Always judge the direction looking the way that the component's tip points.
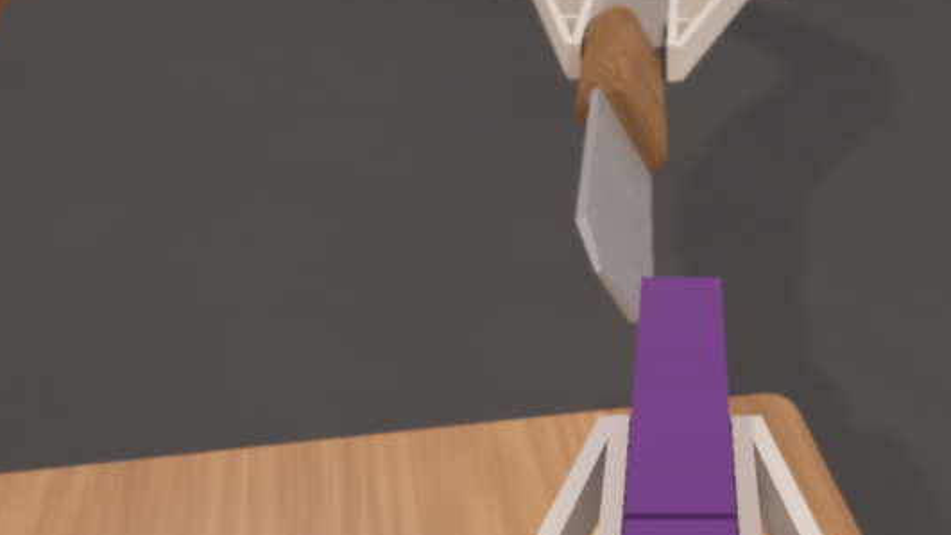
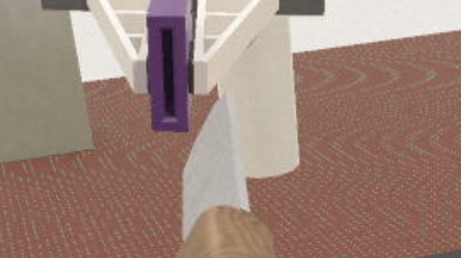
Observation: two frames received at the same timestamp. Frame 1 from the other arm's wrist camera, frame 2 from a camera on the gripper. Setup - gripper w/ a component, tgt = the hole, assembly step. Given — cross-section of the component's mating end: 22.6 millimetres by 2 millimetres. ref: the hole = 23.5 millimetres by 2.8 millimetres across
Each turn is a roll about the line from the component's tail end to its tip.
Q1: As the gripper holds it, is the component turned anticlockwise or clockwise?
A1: clockwise
